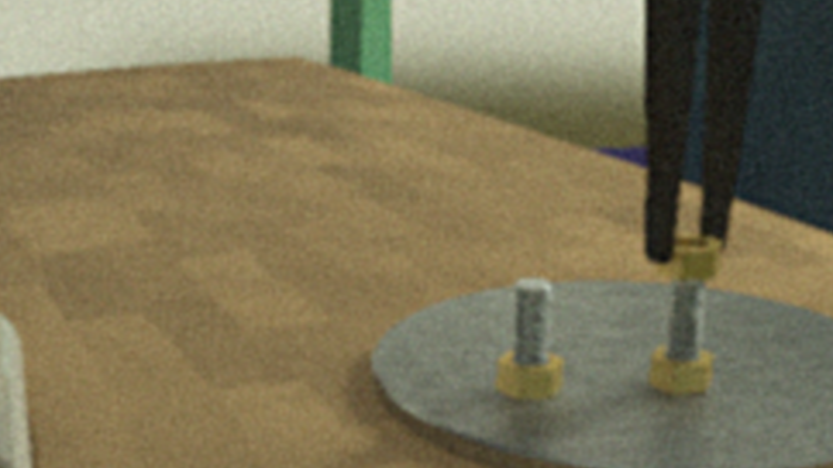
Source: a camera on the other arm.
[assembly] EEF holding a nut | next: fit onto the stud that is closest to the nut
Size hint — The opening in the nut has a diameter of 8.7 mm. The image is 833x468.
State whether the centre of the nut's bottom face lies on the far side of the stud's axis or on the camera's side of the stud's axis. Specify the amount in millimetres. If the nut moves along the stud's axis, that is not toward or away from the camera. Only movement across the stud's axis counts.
Hard to tell from this view: probably between 6.0 mm to the camera's side and 6.0 mm to the far side. A closer look or another angle would help.
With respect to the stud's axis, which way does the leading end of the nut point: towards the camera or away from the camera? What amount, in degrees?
away, 1°
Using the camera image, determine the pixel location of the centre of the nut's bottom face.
[688, 272]
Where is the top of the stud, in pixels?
[687, 280]
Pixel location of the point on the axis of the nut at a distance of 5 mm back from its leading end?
[689, 250]
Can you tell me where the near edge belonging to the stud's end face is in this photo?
[687, 285]
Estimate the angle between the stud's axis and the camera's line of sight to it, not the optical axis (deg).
74°
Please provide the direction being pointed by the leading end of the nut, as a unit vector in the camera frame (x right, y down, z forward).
[-0.01, 0.93, 0.36]
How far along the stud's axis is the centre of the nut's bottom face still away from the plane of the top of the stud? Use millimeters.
1.9 mm
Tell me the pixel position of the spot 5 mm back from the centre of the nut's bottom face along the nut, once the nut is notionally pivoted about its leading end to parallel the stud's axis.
[690, 250]
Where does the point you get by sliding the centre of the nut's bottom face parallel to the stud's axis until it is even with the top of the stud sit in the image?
[687, 280]
